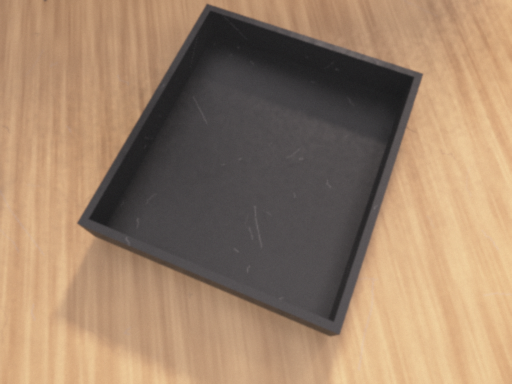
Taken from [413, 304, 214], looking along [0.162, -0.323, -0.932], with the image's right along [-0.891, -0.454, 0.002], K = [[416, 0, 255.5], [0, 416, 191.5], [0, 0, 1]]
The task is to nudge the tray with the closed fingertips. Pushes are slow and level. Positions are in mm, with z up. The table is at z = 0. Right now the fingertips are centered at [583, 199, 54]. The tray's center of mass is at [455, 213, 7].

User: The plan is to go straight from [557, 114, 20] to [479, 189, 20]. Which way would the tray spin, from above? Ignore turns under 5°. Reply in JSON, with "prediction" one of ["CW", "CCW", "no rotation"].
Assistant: {"prediction": "no rotation"}
